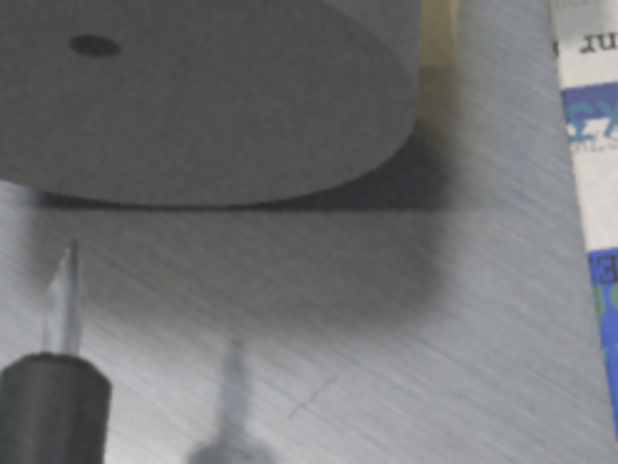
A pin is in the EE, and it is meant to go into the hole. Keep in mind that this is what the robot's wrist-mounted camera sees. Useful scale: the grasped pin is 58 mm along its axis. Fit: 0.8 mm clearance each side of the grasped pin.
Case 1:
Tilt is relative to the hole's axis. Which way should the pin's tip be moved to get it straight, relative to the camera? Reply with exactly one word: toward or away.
toward
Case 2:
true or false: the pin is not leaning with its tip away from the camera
false
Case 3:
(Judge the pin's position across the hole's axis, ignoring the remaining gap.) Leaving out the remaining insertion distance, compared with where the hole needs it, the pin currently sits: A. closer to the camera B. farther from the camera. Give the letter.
B
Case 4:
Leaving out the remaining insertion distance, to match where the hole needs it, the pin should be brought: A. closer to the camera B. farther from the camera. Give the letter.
A
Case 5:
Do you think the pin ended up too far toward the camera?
No
